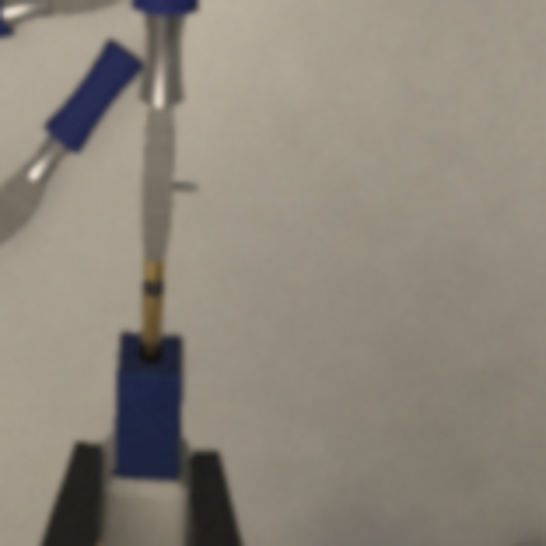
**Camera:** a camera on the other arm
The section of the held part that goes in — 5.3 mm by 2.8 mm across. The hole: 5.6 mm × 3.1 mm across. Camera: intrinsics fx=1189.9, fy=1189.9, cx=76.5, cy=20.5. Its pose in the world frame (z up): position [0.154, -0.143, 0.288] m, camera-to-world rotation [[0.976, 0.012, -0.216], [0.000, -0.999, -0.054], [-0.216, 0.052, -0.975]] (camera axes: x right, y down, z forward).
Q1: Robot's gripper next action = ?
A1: It's lined up and straight, so push it straight in.
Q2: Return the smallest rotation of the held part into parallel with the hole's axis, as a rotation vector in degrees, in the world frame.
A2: [0, 0, 0]
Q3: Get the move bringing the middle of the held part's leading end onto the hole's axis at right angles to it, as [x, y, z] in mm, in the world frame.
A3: [0.0, 0.0, 0.0]
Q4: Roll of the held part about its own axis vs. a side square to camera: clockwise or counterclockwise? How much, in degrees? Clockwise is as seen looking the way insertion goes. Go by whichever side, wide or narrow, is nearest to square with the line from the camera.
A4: Hard to tell from this view: somewhere between 20° clockwise and 19° counterclockwise. A closer look or another angle would help.
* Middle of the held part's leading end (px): (151, 351)
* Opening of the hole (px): (150, 352)
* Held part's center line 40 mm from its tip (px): (163, 55)
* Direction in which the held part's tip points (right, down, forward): [-0.02, 0.97, 0.25]
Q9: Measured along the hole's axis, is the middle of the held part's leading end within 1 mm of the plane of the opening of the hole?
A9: Yes
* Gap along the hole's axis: 0 mm
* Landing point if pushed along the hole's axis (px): (150, 352)
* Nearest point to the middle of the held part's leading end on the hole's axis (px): (150, 351)
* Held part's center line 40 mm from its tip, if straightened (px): (163, 55)
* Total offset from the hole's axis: 0 mm
